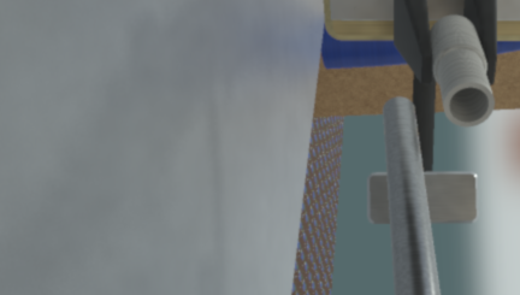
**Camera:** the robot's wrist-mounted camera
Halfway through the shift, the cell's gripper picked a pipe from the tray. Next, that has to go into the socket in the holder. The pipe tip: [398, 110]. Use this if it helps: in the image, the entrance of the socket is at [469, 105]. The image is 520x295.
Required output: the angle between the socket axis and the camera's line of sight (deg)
30°
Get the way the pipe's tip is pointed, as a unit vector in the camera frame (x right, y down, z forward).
[-0.04, -0.64, 0.76]
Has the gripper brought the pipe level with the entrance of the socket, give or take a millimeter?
yes
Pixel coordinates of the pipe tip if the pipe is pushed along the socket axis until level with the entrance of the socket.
[398, 108]
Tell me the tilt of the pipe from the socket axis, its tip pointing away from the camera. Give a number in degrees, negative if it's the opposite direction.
-7
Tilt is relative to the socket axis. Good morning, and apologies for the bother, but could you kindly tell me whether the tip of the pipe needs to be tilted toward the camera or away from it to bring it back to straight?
Away
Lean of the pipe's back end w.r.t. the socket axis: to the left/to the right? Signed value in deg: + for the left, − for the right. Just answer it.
-1
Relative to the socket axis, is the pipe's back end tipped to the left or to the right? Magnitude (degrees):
right, 1°
